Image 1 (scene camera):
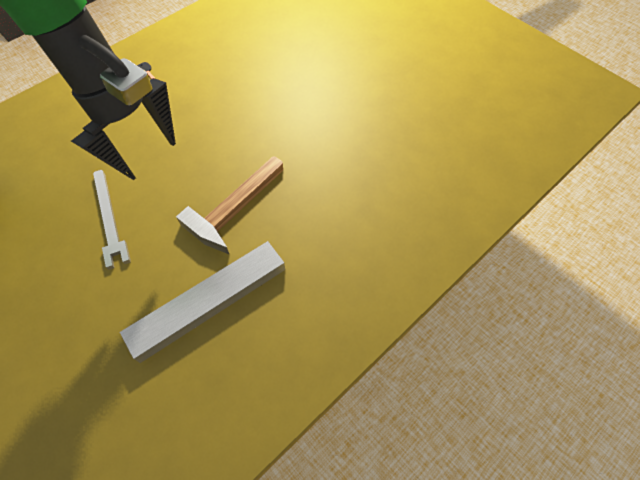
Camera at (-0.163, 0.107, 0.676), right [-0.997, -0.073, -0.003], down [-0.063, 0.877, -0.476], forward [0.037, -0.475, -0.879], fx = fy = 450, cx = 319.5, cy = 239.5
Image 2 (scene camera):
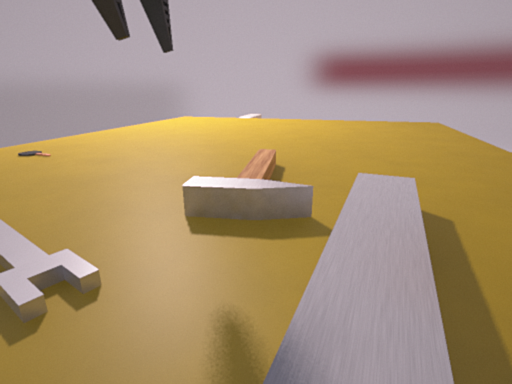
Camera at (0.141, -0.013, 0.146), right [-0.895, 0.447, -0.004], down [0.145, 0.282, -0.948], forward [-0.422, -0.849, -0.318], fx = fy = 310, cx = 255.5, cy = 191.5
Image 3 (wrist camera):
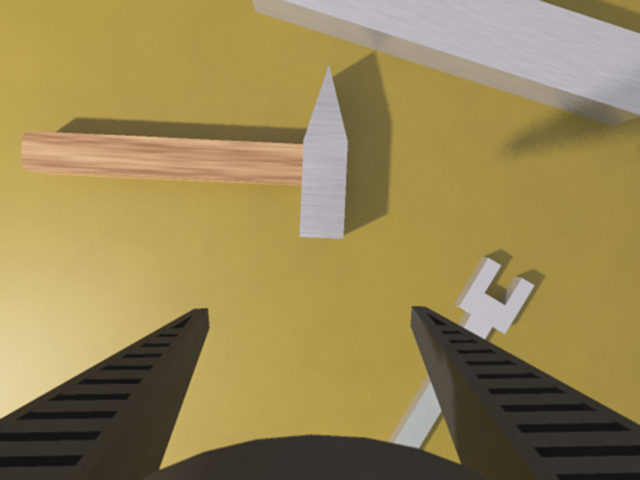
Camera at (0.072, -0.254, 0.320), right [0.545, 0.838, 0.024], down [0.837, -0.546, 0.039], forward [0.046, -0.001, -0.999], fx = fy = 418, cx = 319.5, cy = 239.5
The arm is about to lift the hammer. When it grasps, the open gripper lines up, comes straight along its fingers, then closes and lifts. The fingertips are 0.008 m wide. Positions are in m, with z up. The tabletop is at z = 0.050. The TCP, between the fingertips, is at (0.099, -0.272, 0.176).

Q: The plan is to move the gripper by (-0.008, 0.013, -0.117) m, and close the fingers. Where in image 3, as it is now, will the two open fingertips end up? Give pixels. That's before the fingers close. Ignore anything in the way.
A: (264, 254) and (376, 253)

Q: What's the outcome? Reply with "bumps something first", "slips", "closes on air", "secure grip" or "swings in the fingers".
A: closes on air
